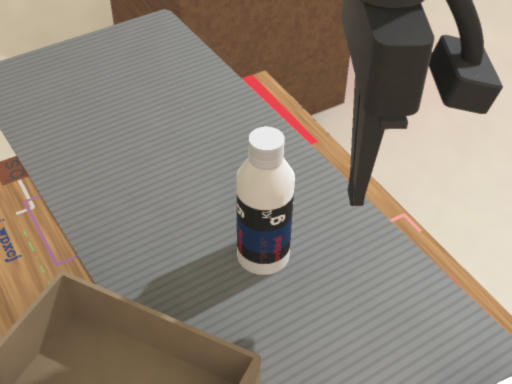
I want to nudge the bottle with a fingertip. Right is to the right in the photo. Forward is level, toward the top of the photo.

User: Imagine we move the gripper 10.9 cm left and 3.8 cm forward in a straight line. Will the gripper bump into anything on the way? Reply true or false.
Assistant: true
